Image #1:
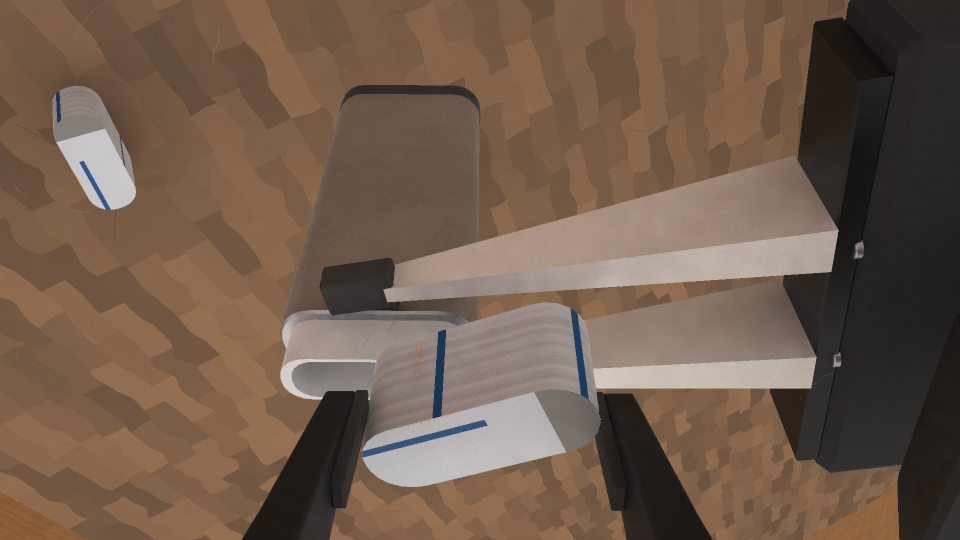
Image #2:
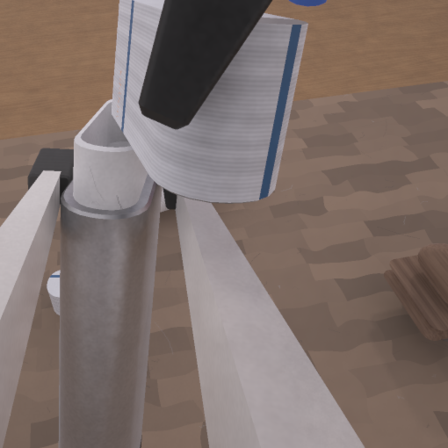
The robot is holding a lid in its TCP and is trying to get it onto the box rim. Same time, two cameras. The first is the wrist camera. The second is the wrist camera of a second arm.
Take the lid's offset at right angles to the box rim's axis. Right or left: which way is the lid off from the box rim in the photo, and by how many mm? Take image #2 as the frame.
Right, 11.6 mm
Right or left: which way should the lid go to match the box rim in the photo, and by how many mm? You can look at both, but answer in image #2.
Left, 11.6 mm
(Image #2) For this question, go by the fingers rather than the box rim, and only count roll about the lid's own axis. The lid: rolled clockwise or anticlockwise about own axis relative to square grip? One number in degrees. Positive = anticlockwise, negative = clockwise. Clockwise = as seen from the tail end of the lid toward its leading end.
22.4
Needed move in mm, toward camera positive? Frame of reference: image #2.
-25.9 mm
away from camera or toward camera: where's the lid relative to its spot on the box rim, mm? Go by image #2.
toward camera, 25.9 mm
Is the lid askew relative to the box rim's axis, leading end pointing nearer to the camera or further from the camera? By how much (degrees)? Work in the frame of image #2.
Further, 0.2 deg
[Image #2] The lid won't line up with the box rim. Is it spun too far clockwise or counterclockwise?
It's spun 22.4° too far counterclockwise.
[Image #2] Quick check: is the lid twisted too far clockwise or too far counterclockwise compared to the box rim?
counterclockwise
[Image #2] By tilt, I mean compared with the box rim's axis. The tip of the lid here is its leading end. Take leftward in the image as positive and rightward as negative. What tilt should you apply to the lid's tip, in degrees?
-1.7°
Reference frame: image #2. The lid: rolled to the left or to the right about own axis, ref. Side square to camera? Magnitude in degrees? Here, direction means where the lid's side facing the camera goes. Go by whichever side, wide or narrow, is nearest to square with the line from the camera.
Right, 20.6 deg
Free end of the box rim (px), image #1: [373, 380]
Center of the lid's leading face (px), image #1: [479, 352]
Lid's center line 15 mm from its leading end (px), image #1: [479, 407]
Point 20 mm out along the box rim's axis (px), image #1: [362, 453]
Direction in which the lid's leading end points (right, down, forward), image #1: [0.01, -0.64, 0.77]
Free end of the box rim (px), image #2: [121, 120]
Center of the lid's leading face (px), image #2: [178, 141]
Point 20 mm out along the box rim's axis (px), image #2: [126, 33]
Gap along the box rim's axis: 4.7 mm
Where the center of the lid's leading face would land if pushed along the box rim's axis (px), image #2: [176, 166]
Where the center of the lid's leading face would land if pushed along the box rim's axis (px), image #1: [479, 337]
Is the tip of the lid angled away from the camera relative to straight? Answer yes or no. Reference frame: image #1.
yes
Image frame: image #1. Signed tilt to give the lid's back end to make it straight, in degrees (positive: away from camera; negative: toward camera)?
+1.7°
